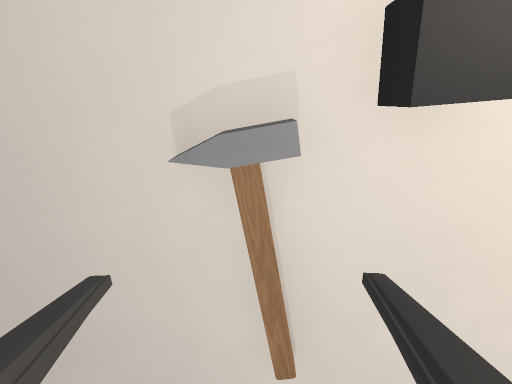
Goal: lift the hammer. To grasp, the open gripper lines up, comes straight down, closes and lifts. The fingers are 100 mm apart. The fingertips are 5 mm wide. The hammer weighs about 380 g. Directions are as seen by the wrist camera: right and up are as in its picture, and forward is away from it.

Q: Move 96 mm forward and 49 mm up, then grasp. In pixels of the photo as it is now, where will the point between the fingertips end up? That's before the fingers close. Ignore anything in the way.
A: (246, 173)

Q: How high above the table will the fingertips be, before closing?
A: 8 mm

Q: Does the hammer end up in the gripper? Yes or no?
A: Yes

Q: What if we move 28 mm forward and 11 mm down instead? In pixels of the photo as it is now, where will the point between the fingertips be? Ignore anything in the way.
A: (240, 280)

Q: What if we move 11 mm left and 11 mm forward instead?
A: (213, 269)
